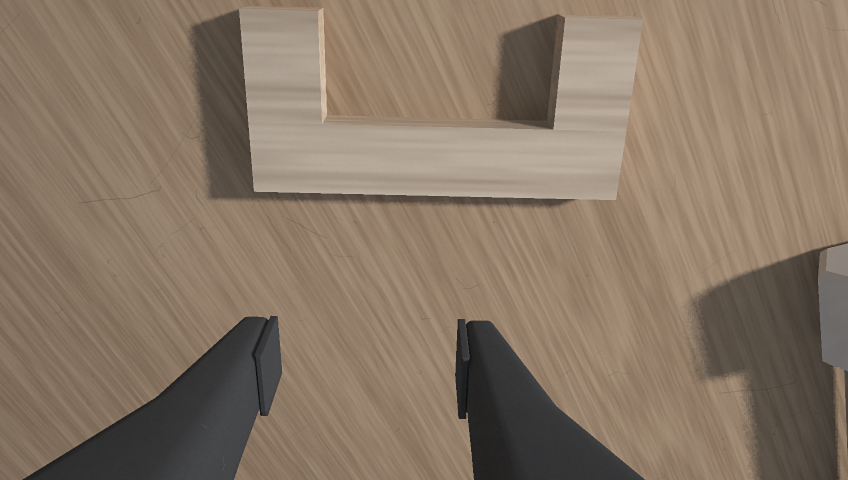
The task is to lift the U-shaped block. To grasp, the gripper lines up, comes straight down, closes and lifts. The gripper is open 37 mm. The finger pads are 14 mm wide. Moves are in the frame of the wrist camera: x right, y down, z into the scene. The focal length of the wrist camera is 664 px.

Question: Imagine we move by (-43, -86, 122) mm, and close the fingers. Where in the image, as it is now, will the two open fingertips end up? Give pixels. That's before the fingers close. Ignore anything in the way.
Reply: (237, 78) and (331, 80)

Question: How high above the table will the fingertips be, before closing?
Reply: 7 mm

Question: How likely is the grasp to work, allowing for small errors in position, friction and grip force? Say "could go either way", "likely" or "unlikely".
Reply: likely

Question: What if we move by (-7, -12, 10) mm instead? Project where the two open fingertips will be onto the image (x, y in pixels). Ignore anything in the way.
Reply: (257, 283) and (422, 286)

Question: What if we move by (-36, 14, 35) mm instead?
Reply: (173, 375) and (314, 377)
